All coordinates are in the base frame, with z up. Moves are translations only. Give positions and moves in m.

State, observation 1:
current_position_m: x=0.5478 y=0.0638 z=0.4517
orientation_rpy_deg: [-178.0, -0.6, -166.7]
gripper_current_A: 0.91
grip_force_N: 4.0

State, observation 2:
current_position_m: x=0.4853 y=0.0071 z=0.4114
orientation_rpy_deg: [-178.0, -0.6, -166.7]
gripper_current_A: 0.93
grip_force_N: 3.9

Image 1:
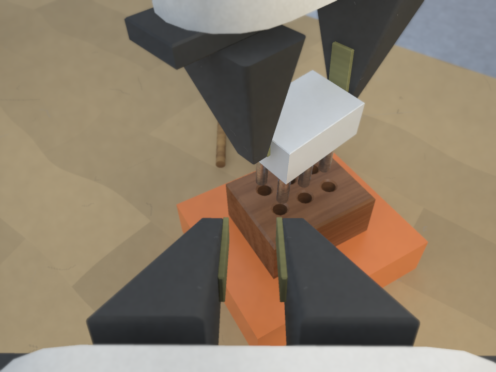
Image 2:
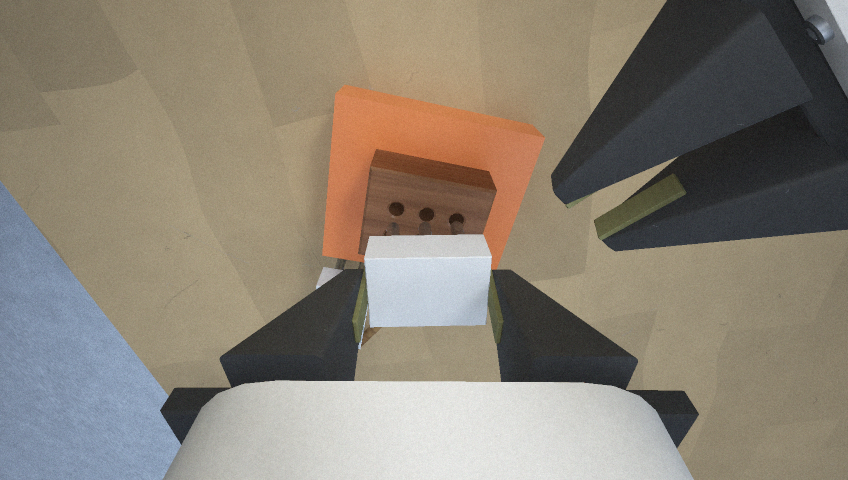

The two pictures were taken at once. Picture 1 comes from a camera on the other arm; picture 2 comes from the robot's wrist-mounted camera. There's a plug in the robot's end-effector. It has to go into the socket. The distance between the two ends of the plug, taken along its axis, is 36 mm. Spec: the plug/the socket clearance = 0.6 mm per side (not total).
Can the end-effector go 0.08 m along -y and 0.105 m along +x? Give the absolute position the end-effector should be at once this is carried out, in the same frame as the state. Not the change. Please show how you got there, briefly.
Now at x=0.4853 y=0.0071 z=0.4114
Move by x=0.1050 y=-0.0800 z=0.0000
x: 0.4853 + 0.1050 = 0.5903
y: 0.0071 - 0.0800 = -0.0729
z: 0.4114 + 0.0000 = 0.4114
Final answer: x=0.5903 y=-0.0729 z=0.4114
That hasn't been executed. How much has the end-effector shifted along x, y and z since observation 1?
x=-0.0625 y=-0.0567 z=-0.0403
